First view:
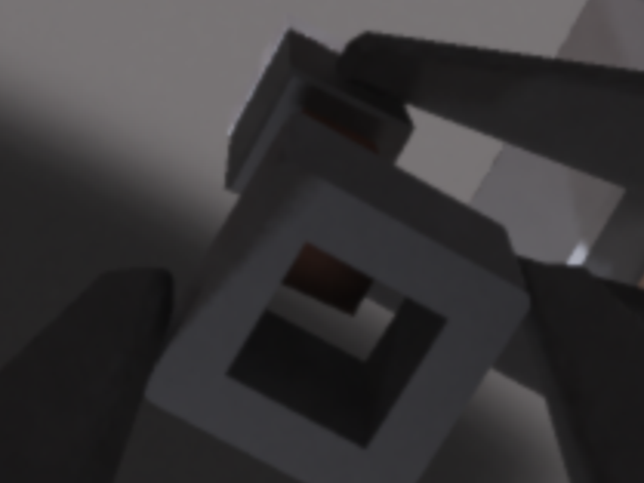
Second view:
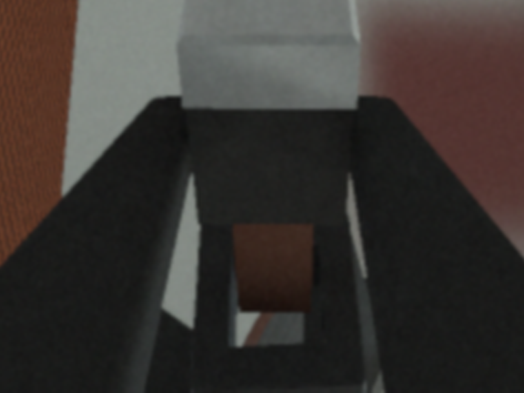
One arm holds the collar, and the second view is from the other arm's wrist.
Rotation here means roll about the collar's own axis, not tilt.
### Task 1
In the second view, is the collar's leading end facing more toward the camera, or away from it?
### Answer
Toward
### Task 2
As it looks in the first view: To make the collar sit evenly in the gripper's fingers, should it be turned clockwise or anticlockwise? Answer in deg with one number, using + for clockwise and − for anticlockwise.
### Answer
-31
